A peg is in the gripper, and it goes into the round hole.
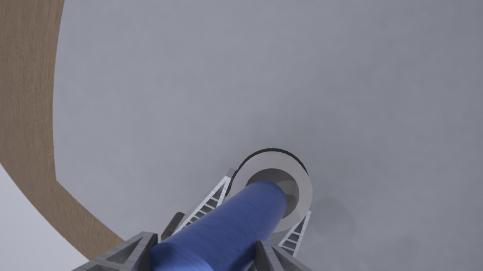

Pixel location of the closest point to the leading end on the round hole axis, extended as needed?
(271, 198)
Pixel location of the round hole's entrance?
(271, 195)
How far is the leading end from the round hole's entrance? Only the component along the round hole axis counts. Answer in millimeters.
5.6 mm
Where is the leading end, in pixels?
(263, 202)
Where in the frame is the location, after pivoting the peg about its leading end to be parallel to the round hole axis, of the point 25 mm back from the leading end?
(261, 221)
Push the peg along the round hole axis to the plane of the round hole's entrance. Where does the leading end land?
(264, 199)
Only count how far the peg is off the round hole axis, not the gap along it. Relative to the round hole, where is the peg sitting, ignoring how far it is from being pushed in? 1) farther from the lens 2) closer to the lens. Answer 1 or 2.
1
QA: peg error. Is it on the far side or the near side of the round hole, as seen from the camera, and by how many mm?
Far side, 2.2 mm
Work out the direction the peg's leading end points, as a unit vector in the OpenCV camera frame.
[0.42, 0.04, 0.91]
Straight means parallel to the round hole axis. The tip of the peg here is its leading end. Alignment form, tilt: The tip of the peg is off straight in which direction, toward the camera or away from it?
The tip is off straight by 3° toward the camera.
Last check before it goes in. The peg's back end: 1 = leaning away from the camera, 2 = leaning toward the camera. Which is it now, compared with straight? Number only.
1
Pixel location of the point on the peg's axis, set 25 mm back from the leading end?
(244, 222)
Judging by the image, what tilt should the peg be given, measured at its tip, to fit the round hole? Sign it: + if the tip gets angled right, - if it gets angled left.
-15°
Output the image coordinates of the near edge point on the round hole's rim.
(273, 168)
